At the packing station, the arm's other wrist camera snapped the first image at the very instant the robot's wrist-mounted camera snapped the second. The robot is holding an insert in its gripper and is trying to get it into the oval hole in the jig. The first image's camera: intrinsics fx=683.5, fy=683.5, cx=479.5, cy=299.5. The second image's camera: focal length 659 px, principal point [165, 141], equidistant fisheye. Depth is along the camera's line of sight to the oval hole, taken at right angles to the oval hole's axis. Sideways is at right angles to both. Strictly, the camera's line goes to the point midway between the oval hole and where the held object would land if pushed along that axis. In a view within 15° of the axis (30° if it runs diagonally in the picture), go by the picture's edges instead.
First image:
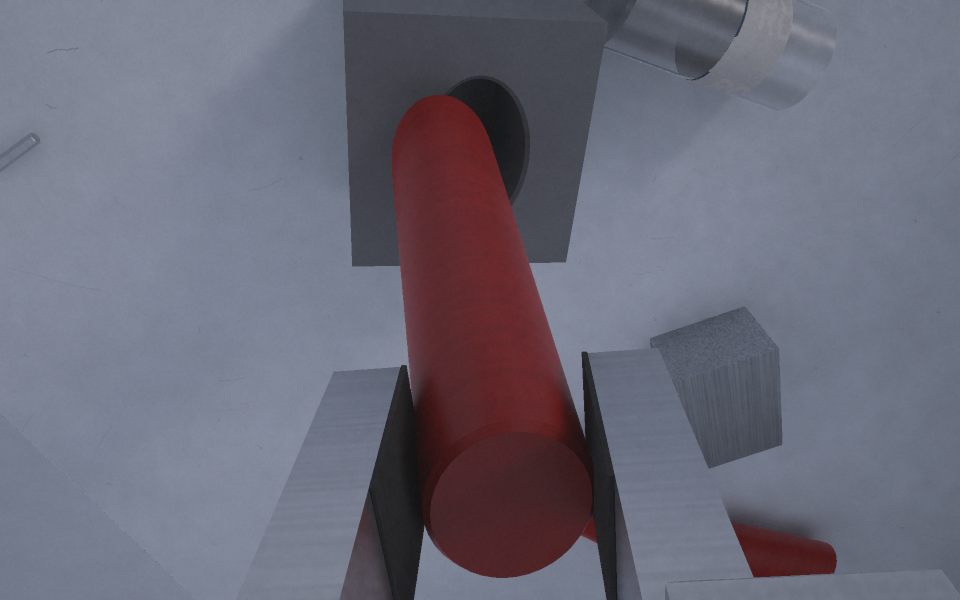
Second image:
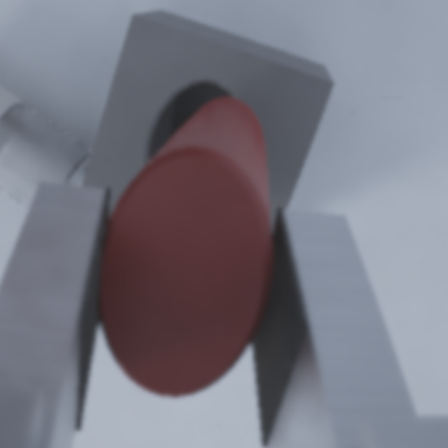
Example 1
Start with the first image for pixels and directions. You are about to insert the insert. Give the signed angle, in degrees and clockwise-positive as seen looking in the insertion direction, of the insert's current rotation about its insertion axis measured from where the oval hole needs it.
-10°
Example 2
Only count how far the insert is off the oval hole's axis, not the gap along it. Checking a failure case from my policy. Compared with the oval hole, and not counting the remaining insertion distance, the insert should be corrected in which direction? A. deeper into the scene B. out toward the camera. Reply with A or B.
A
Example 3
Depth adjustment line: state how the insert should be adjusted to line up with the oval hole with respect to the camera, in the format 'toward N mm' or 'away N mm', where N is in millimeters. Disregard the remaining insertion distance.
away 3.1 mm
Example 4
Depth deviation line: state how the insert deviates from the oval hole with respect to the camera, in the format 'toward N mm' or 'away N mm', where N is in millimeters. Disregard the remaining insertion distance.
toward 3.1 mm
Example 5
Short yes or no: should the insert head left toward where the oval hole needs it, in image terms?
No
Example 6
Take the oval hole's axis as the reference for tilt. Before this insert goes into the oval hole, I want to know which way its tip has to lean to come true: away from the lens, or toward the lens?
Away from the lens
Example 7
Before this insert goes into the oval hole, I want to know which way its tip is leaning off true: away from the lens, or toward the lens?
Toward the lens
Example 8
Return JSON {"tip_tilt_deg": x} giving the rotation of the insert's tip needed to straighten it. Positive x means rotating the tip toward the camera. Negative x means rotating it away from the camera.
{"tip_tilt_deg": -5}
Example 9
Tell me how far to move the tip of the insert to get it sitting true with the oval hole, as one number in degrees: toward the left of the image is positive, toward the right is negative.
2°
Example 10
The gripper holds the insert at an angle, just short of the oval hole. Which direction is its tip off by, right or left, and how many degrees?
Right, 2 degrees
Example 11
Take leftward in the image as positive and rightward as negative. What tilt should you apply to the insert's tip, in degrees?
2°
